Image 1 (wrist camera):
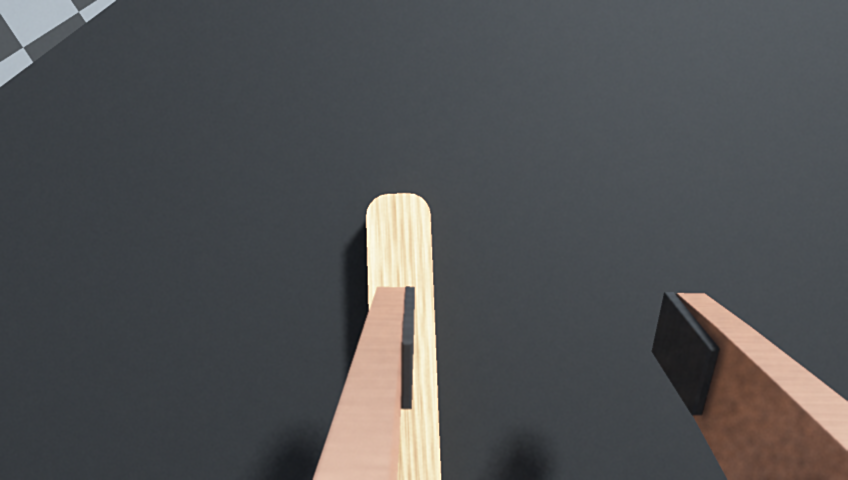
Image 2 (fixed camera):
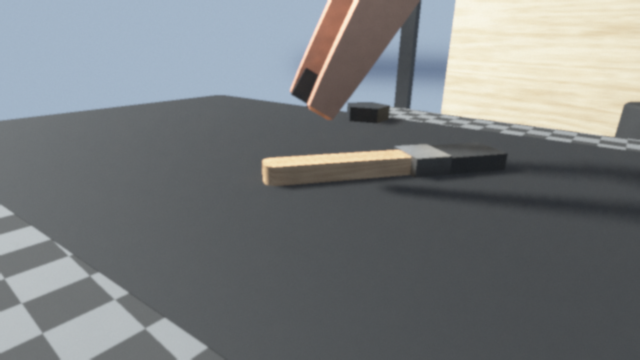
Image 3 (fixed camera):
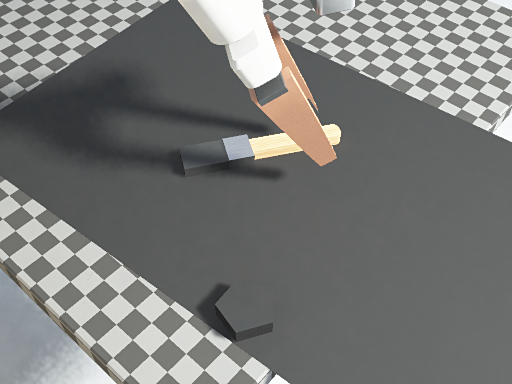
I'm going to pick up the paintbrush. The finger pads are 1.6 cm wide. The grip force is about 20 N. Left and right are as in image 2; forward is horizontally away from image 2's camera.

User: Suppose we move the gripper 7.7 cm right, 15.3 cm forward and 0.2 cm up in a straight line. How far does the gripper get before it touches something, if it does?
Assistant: All the way
